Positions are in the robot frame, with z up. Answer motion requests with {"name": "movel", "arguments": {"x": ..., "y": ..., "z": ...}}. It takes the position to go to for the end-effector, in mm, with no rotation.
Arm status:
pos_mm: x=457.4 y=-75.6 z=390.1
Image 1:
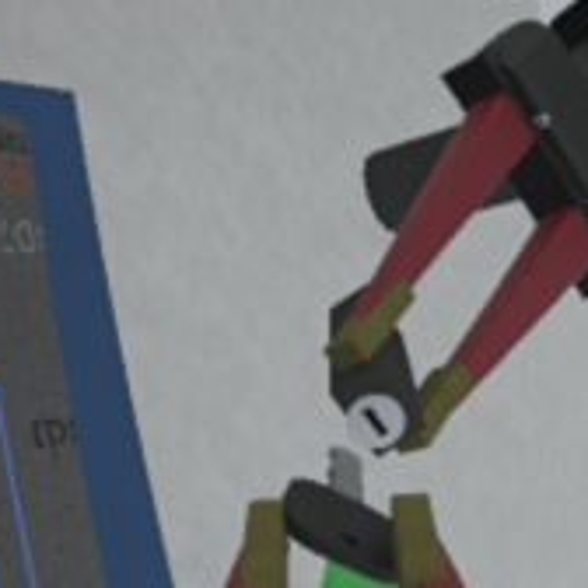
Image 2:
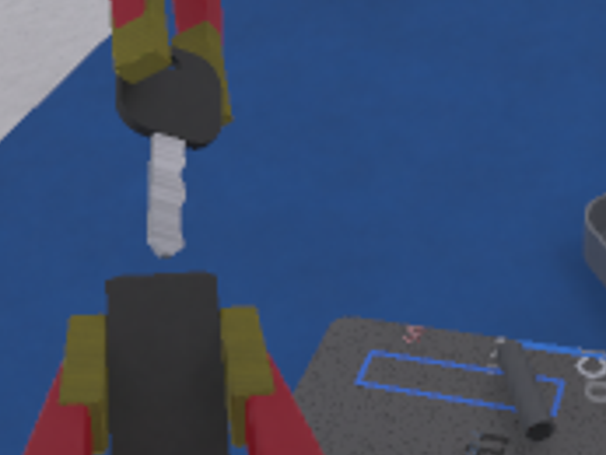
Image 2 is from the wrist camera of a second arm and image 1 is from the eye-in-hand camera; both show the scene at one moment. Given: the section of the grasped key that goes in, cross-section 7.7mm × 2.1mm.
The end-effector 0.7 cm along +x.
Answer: {"name": "movel", "arguments": {"x": 464.4, "y": -75.6, "z": 390.1}}
